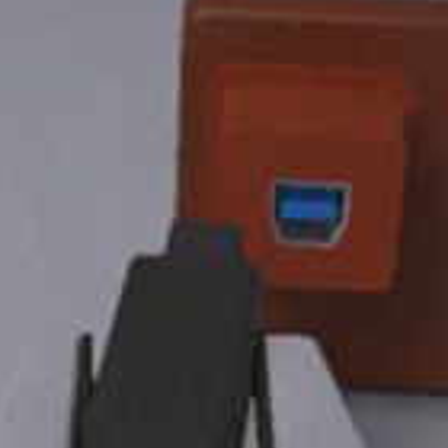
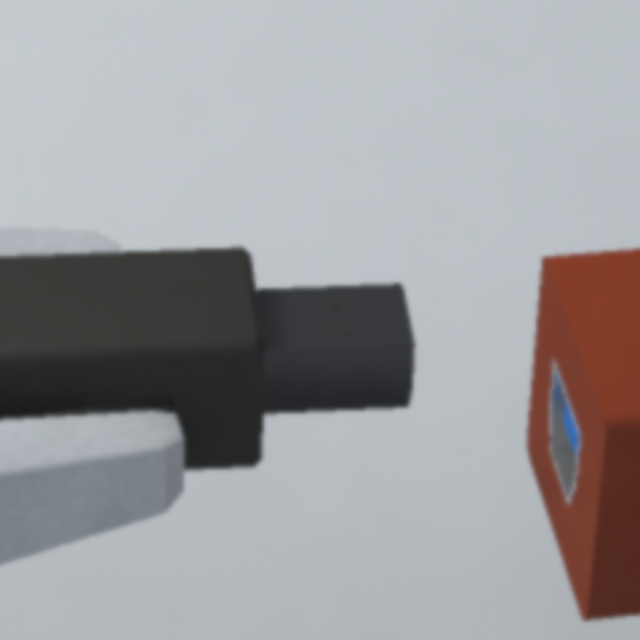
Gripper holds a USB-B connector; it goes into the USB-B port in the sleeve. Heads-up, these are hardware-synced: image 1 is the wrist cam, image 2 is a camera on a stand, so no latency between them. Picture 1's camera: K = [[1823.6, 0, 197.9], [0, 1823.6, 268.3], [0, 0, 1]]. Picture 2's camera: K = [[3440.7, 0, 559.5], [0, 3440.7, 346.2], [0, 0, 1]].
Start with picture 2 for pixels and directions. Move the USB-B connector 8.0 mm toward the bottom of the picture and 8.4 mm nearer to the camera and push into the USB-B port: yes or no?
No. Tilt the USB-B connector's rear end 3 degrees toward the bottom of the picture and 3 degrees nearer to the camera, pivoting on its tip. Twist it 2 degrees clockwise, as seen from its rear end. Then make that move, and push it straight in.
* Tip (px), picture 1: [207, 248]
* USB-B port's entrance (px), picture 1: [308, 213]
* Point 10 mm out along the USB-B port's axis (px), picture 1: [309, 257]
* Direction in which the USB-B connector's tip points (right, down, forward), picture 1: [0.11, -0.52, 0.85]
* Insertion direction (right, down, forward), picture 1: [0.04, -0.52, 0.85]
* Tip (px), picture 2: [408, 349]
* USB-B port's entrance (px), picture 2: [563, 438]
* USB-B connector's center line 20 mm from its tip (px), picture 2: [154, 360]
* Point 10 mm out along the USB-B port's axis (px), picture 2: [437, 450]
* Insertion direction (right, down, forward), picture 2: [0.97, -0.09, 0.22]
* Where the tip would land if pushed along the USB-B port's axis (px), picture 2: [531, 338]
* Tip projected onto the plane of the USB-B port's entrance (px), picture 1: [210, 204]
